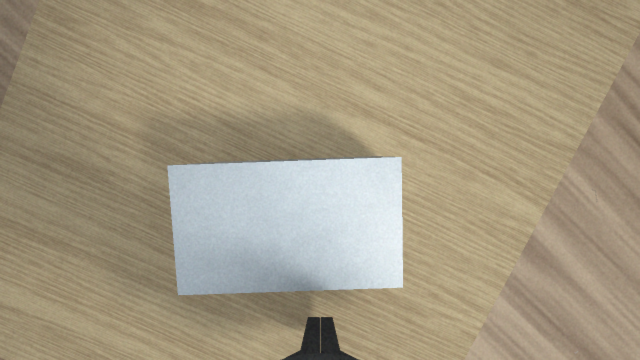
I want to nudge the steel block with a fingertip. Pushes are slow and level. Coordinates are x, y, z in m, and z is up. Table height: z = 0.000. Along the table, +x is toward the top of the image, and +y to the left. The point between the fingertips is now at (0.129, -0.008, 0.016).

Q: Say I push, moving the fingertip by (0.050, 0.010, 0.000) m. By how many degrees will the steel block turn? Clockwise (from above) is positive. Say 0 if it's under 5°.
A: 0
